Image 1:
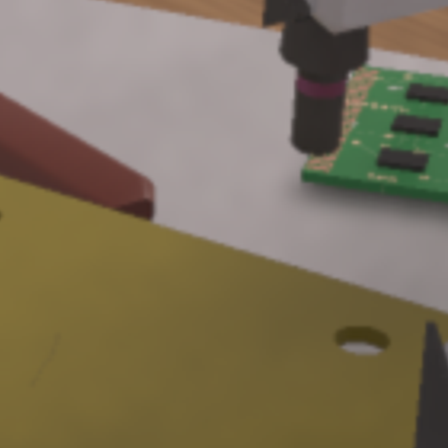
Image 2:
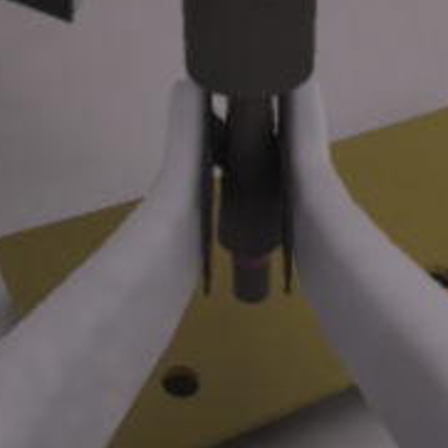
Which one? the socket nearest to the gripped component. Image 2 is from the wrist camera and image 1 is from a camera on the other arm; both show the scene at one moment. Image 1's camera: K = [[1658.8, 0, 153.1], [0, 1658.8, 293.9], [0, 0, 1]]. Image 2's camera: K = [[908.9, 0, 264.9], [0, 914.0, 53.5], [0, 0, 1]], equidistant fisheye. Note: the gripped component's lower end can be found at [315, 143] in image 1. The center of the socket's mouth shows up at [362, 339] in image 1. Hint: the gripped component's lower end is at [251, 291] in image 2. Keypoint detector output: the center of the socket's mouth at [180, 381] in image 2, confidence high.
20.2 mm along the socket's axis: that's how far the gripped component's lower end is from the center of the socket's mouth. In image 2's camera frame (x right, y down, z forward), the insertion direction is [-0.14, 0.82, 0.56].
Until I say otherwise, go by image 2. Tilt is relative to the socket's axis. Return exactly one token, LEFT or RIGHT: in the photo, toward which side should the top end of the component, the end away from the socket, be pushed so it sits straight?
RIGHT
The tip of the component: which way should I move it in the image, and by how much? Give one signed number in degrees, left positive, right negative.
8°
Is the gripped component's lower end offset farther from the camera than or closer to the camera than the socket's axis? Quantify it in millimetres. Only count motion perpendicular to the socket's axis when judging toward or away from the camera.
3 mm farther
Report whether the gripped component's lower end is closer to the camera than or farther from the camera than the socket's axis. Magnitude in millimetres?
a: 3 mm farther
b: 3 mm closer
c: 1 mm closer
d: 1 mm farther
a
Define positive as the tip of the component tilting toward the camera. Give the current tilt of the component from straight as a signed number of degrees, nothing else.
4
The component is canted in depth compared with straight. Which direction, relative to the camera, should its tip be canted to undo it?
Away from the camera
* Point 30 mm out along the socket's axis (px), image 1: [389, 79]
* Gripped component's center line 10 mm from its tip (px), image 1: [323, 60]
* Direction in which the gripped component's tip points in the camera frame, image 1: [-0.03, 0.80, 0.60]
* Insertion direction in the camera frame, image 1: [-0.03, 0.88, 0.48]
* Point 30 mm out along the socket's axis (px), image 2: [197, 251]
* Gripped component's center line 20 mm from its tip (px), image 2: [250, 179]
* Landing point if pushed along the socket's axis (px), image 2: [235, 373]
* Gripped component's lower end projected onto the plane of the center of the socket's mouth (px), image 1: [301, 309]
